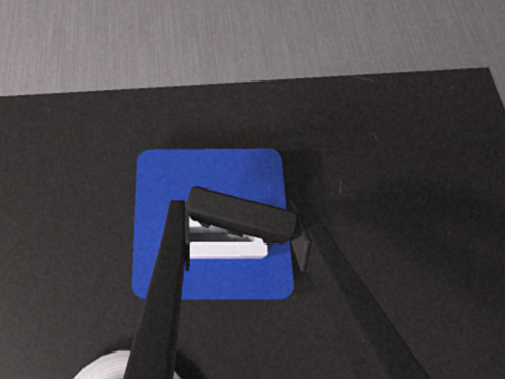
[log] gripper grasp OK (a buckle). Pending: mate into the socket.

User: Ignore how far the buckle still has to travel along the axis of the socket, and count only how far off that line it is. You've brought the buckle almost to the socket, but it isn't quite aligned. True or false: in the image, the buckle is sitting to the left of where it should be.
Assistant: False
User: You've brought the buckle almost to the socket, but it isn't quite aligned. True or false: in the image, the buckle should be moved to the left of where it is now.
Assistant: True
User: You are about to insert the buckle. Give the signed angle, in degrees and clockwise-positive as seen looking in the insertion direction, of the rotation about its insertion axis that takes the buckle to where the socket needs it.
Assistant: -16°
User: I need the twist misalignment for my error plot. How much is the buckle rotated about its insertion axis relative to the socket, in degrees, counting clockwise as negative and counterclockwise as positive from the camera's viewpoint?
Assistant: -16°
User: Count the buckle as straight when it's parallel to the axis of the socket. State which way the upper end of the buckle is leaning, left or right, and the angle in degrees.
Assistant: Left, 3 degrees
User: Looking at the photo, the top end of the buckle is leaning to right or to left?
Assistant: left
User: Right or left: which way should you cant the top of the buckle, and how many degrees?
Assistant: Right, 3 degrees
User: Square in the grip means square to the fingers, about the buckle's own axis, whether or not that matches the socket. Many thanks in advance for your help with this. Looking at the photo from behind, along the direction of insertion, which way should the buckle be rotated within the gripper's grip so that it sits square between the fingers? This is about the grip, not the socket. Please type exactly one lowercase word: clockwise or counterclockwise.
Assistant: counterclockwise
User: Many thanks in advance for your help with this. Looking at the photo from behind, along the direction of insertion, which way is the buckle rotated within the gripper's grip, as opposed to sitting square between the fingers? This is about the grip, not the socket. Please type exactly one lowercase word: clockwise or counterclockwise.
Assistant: clockwise
